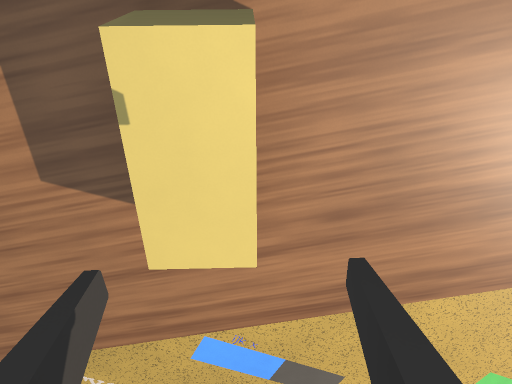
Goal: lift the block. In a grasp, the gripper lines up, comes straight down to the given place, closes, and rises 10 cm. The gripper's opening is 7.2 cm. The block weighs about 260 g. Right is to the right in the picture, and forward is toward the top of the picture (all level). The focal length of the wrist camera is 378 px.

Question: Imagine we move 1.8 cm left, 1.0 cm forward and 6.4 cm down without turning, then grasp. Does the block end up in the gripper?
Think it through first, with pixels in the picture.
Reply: Open fingertips: (104, 157) and (273, 149)
Their height above the table: 4.2 cm
Way in: clear.
The fingers overlap it by 0.7 cm from their tips.
Width at the pads: 5.2 cm
Once gripped, the pads press on it head-on.
Weight: about 260 g
Center of mass: (198, 144), 0.4 cm horizontally from the middle of where it's gripped
The pads can hold that.
Answer: Yes.

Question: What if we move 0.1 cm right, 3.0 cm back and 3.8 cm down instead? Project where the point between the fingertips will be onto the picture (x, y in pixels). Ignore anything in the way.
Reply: (234, 264)

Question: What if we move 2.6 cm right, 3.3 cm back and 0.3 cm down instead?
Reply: (304, 338)
